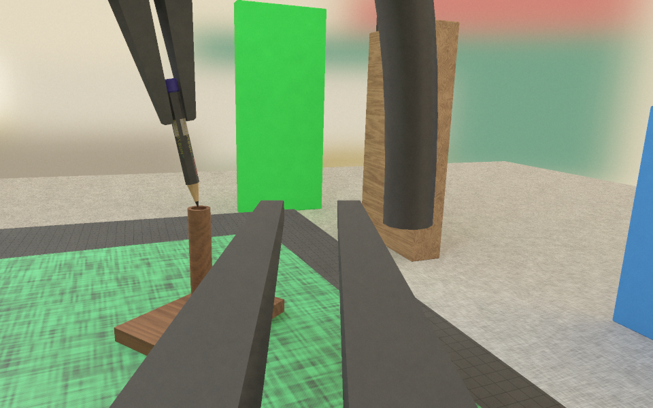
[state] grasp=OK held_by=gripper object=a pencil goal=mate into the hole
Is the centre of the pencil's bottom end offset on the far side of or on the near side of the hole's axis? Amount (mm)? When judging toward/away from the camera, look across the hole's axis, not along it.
Unclear from this view: probably between 0.0 mm and 13.0 mm to the far side. I'd look again from closer, or from another side.

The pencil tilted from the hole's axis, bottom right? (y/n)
Yes

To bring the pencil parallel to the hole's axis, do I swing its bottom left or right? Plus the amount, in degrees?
10° left
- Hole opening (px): (199, 208)
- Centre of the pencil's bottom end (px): (198, 206)
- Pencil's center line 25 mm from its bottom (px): (190, 172)
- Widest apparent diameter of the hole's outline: 16 px
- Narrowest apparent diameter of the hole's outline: 4 px
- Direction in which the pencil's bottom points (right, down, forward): [0.15, 0.96, 0.25]
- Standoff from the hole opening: 0.2 mm
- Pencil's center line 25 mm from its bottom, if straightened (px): (196, 172)
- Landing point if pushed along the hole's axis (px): (198, 207)
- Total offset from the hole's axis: 3.0 mm
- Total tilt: 10°
